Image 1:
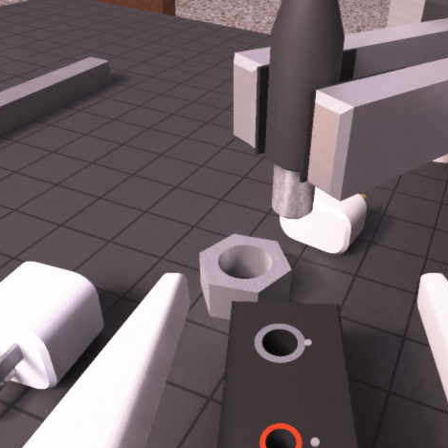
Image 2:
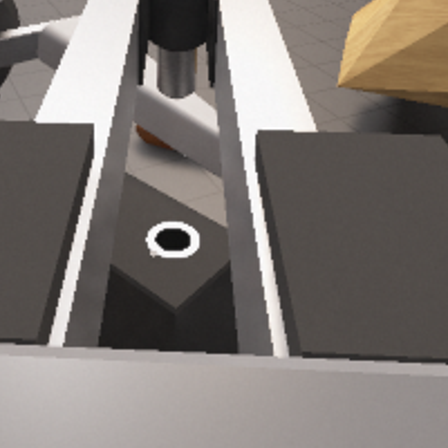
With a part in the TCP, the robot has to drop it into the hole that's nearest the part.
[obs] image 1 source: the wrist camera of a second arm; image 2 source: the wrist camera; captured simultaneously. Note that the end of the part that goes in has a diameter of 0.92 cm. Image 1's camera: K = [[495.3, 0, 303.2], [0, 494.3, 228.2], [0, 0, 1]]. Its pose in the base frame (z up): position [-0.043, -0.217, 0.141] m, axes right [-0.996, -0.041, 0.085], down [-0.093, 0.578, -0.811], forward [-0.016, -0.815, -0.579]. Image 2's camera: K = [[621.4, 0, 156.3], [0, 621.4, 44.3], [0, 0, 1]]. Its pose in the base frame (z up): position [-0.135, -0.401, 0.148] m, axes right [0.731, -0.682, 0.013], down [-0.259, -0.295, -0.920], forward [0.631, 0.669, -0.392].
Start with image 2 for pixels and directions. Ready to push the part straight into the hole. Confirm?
Yes. It's lined up and straight, so push it straight in.
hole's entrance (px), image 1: [279, 342]
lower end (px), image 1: [292, 211]
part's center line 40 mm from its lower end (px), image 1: [309, 22]
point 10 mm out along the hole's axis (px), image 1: [282, 316]
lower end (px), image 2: [176, 92]
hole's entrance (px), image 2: [173, 239]
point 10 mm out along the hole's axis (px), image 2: [174, 208]
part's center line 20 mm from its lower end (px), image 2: [178, 13]
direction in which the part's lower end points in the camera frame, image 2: [-0.01, 0.92, 0.39]
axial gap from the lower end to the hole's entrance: 43.5 mm
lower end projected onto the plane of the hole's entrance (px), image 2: [172, 239]
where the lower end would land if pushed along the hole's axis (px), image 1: [280, 343]
